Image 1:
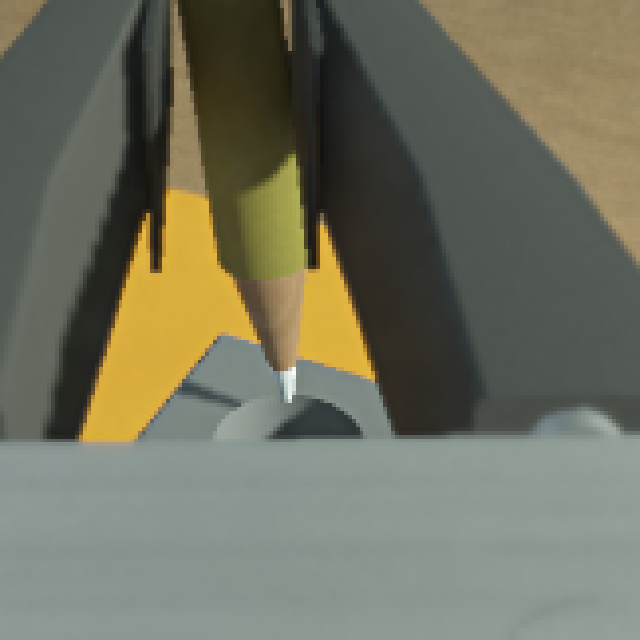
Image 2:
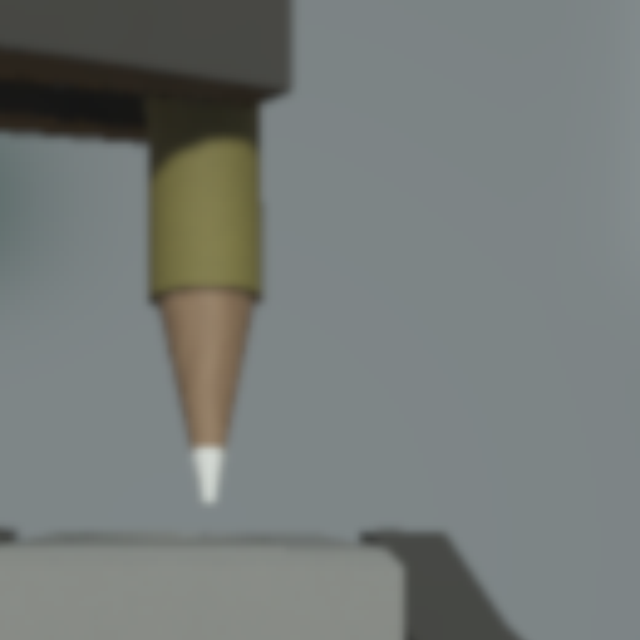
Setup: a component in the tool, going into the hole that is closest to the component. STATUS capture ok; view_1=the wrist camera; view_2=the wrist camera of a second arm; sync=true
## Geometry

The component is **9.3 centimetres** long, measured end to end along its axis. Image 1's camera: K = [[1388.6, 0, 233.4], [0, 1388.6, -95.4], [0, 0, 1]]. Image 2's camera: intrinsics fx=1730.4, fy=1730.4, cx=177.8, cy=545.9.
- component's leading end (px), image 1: (287,398)
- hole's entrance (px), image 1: (289,446)
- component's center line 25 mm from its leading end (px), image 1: (262,223)
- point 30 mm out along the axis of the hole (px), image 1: (290,236)
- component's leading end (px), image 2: (209,502)
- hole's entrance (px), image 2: (168,535)
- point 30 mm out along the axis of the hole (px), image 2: (170,235)
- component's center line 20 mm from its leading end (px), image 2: (206,309)
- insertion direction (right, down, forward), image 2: [-0.01, 1.00, 0.02]
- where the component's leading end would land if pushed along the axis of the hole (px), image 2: (208,535)
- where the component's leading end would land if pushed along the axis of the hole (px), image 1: (287,420)
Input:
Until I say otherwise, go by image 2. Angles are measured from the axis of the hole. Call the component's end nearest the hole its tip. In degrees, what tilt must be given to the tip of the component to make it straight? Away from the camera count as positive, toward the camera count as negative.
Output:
+8°
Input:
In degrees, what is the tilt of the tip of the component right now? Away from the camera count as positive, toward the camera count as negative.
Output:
-8°
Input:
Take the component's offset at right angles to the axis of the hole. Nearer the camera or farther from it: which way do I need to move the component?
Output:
Nearer the camera.
